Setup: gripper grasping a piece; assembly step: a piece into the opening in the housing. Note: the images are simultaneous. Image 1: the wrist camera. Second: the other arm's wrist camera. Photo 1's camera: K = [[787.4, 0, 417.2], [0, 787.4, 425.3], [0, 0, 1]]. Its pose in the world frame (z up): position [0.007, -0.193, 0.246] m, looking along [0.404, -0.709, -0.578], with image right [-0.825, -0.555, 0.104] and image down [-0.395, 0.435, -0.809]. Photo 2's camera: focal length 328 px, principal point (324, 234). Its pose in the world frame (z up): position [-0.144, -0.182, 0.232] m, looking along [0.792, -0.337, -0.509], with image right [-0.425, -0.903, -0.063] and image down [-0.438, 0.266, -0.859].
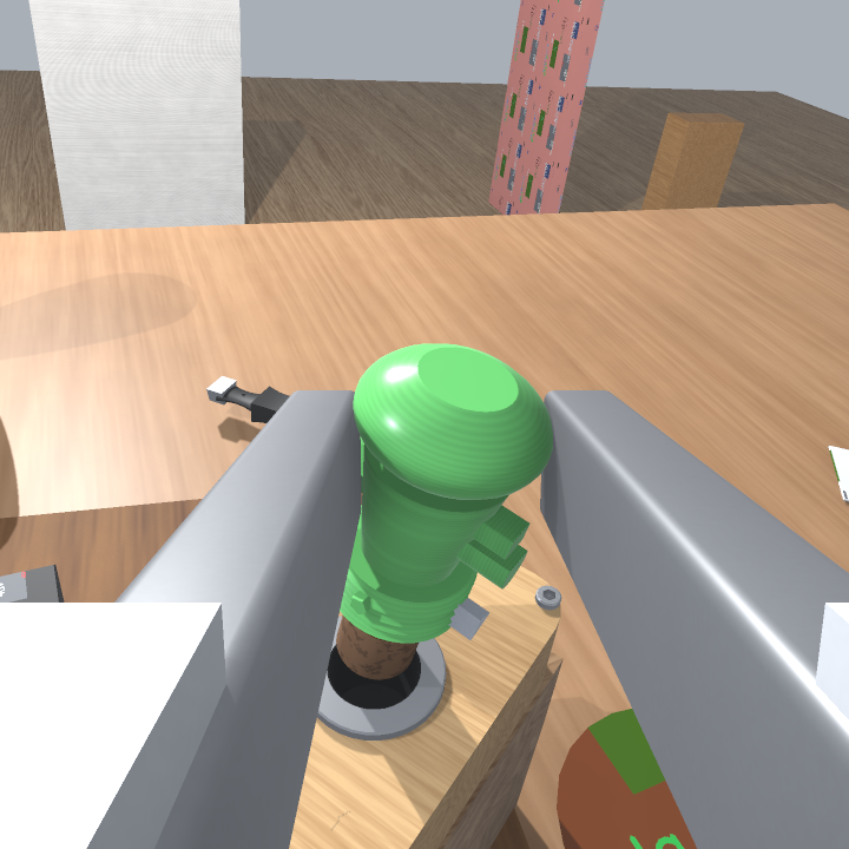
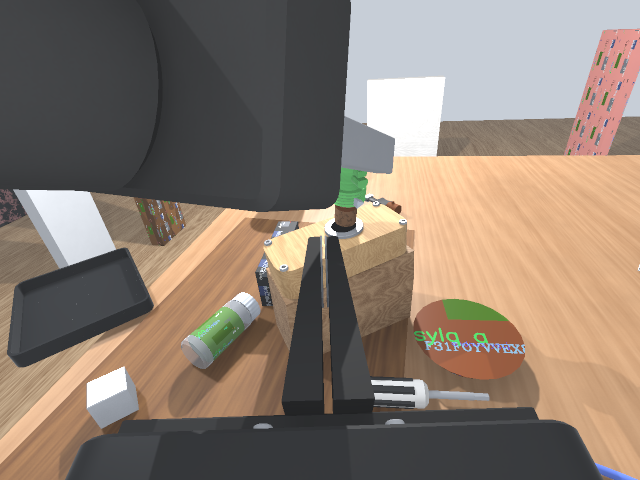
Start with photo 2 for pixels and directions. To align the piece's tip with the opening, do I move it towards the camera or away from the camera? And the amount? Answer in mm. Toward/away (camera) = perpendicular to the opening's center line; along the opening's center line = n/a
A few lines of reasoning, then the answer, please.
Photo 2: tip at (345, 220), opening at (343, 225)
Photo 1: tip at (374, 646), opening at (374, 666)
Let g be the gap along the axis, d the offset away from photo 2's camera, and s the offset to the right in photo 2
s ≈ 1.7 mm
In photo 2 it looks 3.8 mm out along the axis: 0.86 g + 0.52 d = 3.8
In photo 1 it looks -0.1 mm across the axis (right is positive): -0.51 d + 0.86 s = -0.1
Solving: g = 2.6 mm, d = 3.1 mm
Answer: 3.1 mm towards
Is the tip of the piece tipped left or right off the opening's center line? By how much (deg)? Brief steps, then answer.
Tip at (345, 220)
30 mm back along its center line: (347, 188)
If it were straight, that would be at (341, 187)
The difference has a component of 5.8 px right
At about 1.31 px/mm, that's 5.8 / 1.31 = 4.4 mm
Its tail end leans asin(4.4 / 30) = 8° that way, so its tip points left
Answer: 8 deg left
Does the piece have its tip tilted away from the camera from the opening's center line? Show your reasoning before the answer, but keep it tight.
Tip at (345, 220)
30 mm back along its center line: (347, 188)
If it were straight, that would be at (341, 187)
The difference has a component of 1.6 px towards the camera
At about 0.55 px/mm, that's 1.6 / 0.55 = 2.9 mm
Its tail end leans asin(2.9 / 30) = 6° that way, so its tip points away from the camera
Answer: Yes
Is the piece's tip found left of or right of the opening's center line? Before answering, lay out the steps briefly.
Tip at (345, 220), opening at (343, 225)
Gap along the axis ≈ 2.5 mm
Pushed straight in, it lands at (345, 223)
Its miss has a component of 2.1 px right
Scale that way ≈ 1.23 px/mm
Offset = 2.1 / 1.23 = 1.7 mm
Answer: Right
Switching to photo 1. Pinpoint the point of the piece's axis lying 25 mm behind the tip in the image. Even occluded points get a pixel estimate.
(399, 575)
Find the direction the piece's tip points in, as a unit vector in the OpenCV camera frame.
[-0.23, 0.75, 0.62]
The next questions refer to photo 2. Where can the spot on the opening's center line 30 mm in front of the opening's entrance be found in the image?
(339, 192)
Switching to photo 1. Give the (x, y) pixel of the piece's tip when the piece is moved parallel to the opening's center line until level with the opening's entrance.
(374, 652)
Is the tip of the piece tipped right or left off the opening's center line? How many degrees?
10 deg left
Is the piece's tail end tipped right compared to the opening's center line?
Yes
